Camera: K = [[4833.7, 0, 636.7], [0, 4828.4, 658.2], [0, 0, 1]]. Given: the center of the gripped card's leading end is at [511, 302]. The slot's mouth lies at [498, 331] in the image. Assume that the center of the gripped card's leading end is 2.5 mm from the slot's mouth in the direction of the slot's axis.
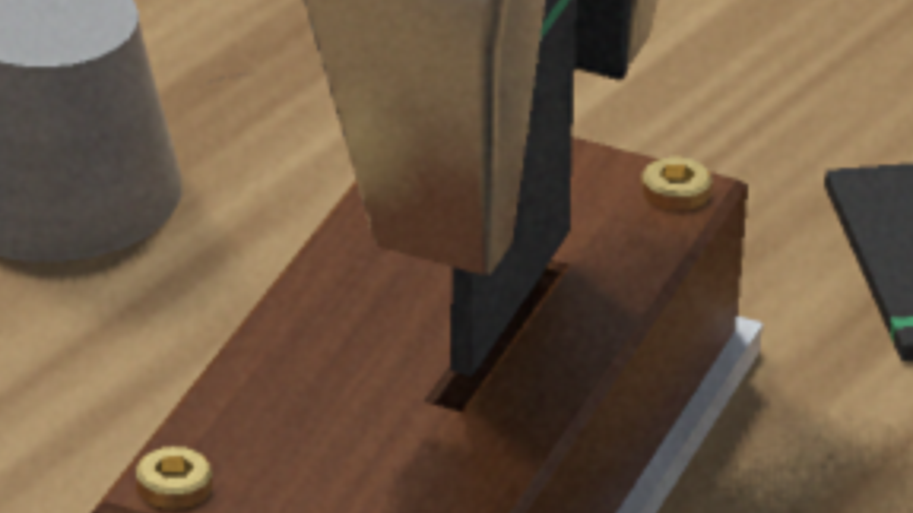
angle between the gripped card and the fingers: 2 degrees
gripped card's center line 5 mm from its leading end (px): [511, 258]

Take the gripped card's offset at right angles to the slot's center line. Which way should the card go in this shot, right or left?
It should go left.

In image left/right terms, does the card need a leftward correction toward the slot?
Yes
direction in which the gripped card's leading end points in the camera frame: [-0.03, 0.75, 0.66]
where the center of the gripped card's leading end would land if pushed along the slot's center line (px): [510, 324]
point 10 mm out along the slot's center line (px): [501, 242]

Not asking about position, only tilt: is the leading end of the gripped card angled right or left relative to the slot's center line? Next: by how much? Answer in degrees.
right, 1 degree

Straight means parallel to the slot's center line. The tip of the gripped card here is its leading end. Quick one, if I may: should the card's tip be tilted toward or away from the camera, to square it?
Toward

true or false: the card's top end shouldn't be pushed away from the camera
false
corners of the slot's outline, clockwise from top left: [534, 259], [561, 266], [460, 408], [431, 400]

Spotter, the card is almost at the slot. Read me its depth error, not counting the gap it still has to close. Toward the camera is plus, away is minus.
-1.4 mm
